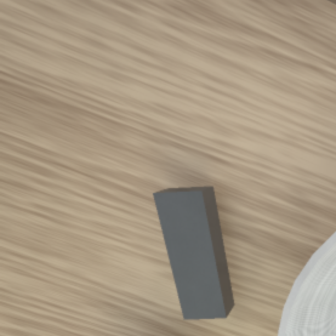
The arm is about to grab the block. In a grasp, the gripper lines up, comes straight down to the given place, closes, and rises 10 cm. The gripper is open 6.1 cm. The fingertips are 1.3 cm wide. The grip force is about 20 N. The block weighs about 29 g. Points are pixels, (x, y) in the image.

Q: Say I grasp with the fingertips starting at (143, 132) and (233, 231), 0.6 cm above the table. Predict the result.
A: It slips out as the fingers close.
